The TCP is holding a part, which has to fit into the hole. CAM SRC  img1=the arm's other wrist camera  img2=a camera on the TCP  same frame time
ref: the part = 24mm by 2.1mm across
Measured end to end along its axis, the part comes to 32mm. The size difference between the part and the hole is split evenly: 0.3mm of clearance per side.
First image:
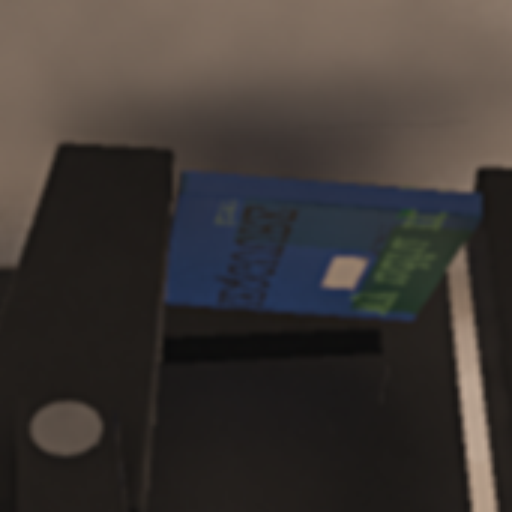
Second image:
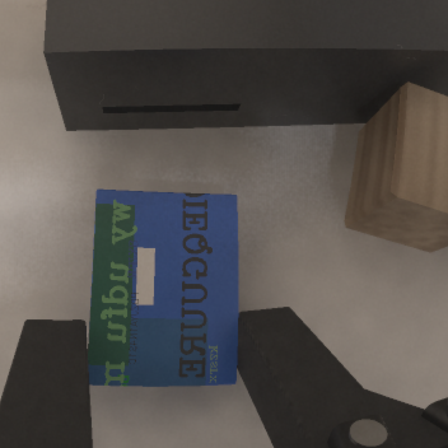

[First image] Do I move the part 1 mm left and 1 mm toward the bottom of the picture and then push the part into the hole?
No. Swing the part's back end 2° left, pivoting on its leading end. Roll it 6° counterclockwise, as seen from its back end. Then make that move, and slide it straight in.
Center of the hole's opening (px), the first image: (261, 346)
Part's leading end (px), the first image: (286, 301)
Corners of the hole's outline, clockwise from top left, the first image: (139, 338), (380, 327), (382, 354), (140, 365)
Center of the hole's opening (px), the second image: (172, 108)
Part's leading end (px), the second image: (167, 193)
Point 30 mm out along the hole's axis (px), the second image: (179, 279)
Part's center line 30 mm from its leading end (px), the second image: (162, 373)
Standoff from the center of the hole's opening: 15 mm
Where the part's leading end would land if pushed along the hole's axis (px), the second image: (163, 111)
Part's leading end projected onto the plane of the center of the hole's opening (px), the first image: (275, 335)

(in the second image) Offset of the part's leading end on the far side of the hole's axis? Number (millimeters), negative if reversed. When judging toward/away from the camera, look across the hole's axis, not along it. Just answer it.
1
